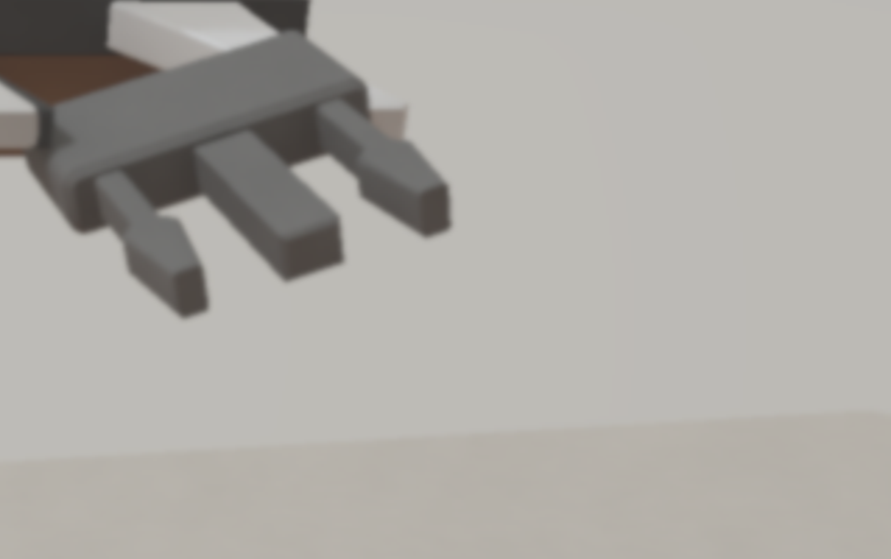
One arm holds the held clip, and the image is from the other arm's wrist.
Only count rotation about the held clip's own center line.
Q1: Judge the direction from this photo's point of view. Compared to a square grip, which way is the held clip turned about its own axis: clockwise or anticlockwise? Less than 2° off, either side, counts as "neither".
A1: Anticlockwise
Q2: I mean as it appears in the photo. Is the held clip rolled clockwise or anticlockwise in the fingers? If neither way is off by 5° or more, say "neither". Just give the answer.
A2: Anticlockwise
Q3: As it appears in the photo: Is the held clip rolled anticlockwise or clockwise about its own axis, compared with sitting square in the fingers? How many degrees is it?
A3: 18° anticlockwise
